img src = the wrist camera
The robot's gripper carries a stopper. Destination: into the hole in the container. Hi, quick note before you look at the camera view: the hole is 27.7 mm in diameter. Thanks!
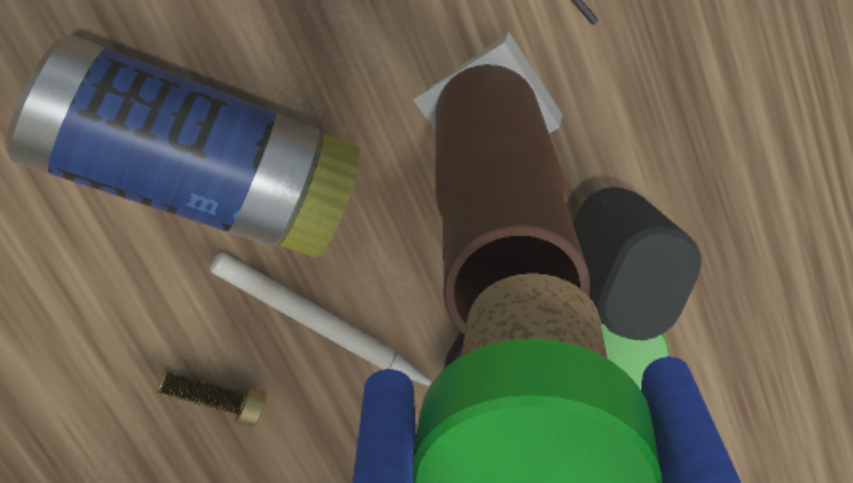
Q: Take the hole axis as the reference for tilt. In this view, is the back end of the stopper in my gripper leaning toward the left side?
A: Yes
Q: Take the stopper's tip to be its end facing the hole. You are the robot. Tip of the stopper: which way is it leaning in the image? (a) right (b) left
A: a
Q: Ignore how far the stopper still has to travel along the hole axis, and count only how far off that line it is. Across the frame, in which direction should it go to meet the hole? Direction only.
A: left
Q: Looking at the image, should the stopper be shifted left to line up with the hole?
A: Yes
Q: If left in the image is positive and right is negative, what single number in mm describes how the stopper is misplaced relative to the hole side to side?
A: -2.0 mm
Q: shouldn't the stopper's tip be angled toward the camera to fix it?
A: no
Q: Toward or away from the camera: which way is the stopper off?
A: Toward the camera
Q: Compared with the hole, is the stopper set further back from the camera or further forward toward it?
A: Further forward
